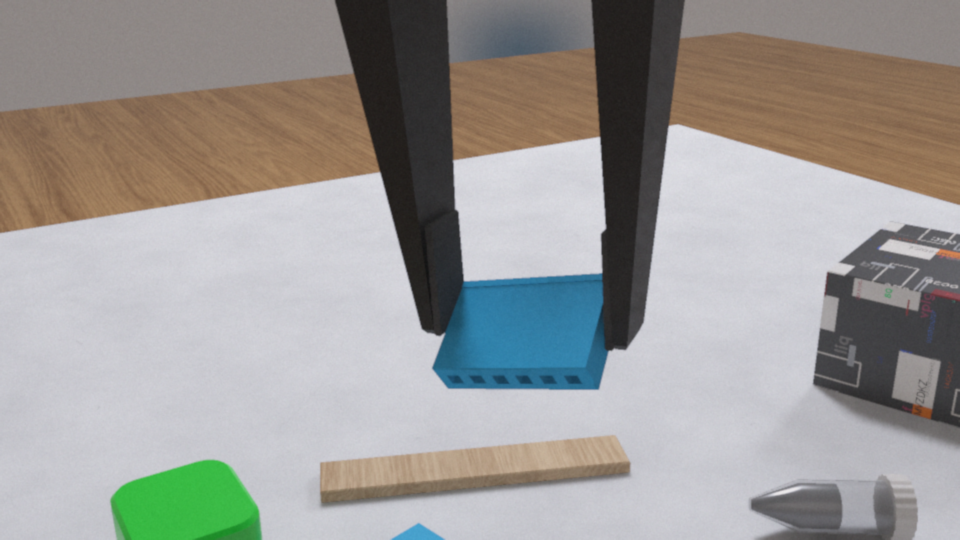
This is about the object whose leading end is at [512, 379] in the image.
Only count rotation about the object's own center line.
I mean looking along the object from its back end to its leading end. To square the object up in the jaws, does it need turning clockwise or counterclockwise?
counterclockwise

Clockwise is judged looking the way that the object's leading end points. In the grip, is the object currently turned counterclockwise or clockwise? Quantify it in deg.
clockwise, 10 degrees

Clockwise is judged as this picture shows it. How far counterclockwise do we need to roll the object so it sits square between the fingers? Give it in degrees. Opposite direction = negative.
-10

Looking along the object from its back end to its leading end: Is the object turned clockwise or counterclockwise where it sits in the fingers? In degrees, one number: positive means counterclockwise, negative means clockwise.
-10
